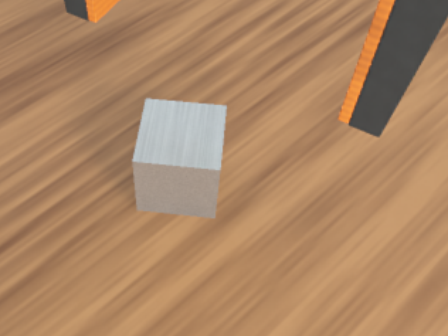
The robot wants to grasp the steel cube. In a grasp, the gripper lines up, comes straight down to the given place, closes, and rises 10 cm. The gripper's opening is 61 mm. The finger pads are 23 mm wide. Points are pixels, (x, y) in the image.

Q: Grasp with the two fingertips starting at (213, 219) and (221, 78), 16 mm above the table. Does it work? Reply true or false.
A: true
